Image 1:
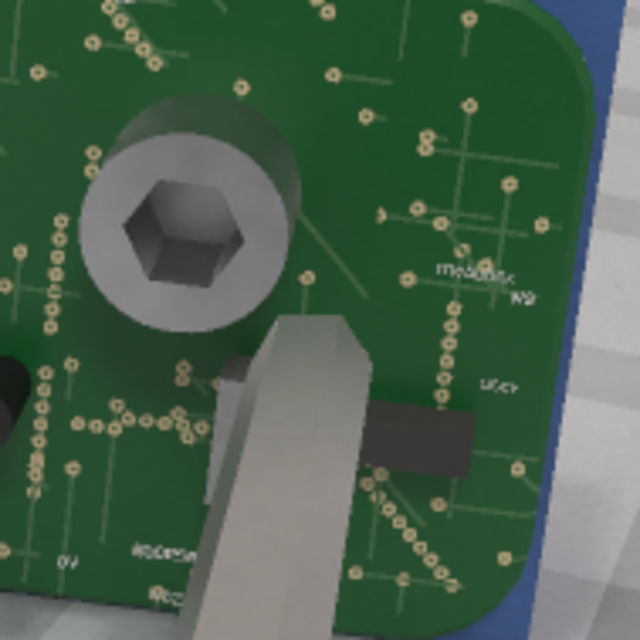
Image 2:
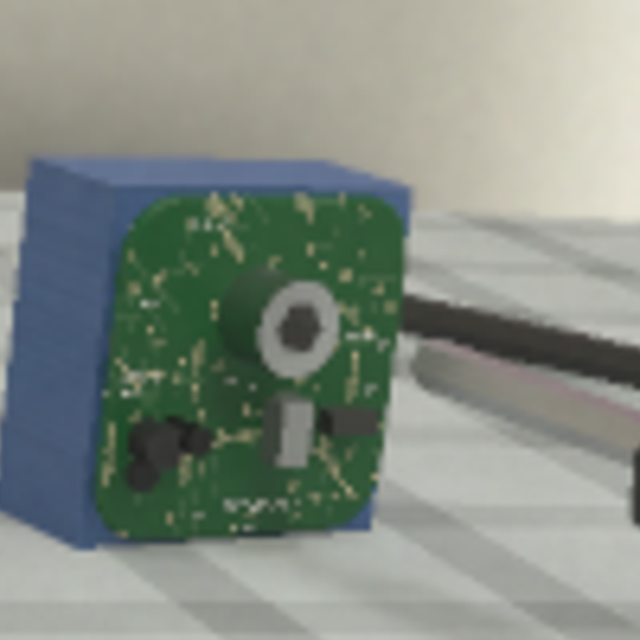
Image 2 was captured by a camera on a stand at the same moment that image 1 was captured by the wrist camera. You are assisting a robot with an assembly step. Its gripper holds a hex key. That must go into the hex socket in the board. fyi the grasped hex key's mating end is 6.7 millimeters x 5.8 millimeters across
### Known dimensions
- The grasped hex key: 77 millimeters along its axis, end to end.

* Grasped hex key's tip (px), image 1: (312, 361)
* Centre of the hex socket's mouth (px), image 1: (183, 234)
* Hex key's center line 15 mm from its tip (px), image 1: (286, 477)
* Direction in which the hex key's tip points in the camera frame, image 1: [0.00, -0.23, 0.97]
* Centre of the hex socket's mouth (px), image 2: (299, 329)
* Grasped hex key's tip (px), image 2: (427, 362)
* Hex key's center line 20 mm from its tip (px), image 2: (533, 401)
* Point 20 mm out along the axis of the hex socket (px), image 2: (398, 366)
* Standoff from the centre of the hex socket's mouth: 0.015 m
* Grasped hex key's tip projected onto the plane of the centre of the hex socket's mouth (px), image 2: (355, 336)
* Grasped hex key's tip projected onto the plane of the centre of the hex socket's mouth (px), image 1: (332, 270)
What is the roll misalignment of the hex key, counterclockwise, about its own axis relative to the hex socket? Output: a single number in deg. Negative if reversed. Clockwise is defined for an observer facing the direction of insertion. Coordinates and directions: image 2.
8
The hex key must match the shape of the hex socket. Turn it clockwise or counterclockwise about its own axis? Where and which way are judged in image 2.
Clockwise
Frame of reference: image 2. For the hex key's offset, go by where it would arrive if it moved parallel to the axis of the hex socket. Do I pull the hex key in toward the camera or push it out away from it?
Pull it in toward the camera, 9 mm.
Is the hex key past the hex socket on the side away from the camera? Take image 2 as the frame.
Yes
